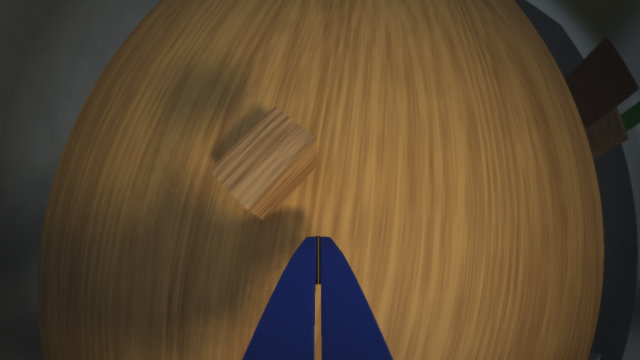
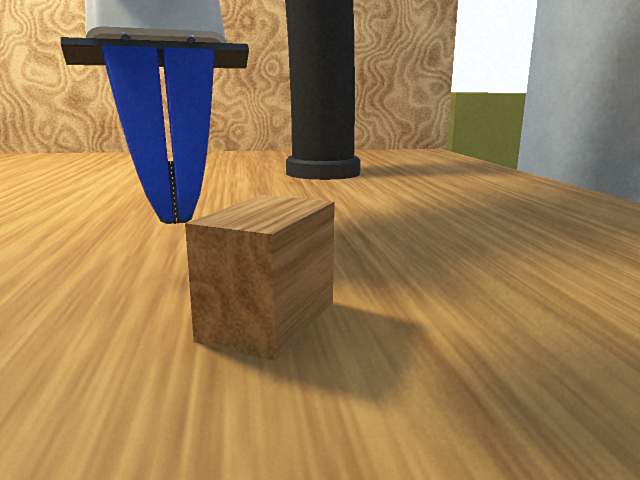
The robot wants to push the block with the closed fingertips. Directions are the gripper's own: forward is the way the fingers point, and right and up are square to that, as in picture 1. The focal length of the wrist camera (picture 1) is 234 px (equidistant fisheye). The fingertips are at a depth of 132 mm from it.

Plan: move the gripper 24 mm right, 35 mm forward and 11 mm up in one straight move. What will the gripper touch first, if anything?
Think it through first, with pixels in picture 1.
Path of the gripper's tip: (318, 239) to (353, 195)
Height above the table: 35 mm to 15 mm
Nothing is in the way.
Answer: Nothing
